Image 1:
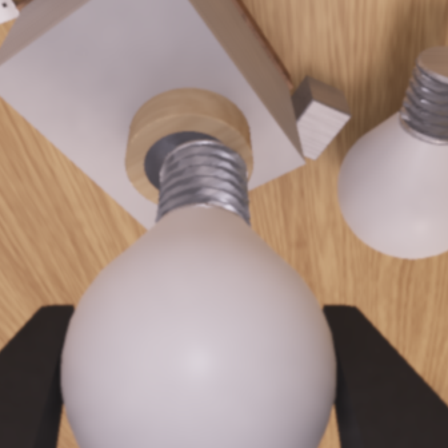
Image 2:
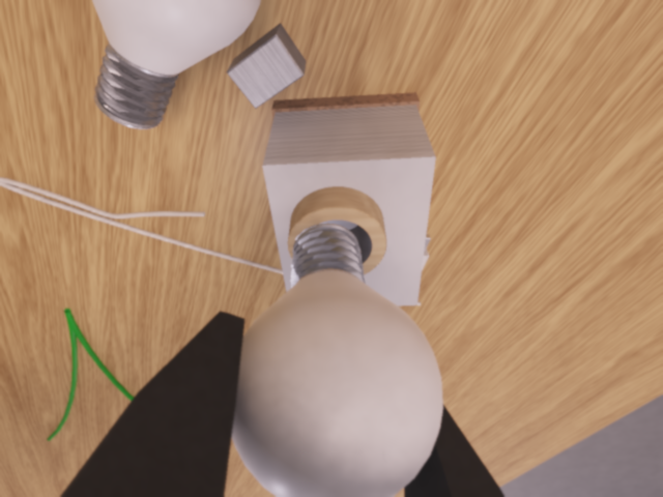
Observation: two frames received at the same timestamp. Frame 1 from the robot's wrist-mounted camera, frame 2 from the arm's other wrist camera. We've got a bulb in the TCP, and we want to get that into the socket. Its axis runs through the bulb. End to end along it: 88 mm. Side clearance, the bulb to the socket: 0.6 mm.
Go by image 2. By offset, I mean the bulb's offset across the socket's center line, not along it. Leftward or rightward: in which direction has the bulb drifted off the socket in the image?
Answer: Leftward
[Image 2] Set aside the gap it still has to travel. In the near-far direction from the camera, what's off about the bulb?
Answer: It's too near the camera.
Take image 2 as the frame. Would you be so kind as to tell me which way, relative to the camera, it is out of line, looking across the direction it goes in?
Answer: Toward the camera
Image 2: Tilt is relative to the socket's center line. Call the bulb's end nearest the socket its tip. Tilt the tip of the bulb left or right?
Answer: Right
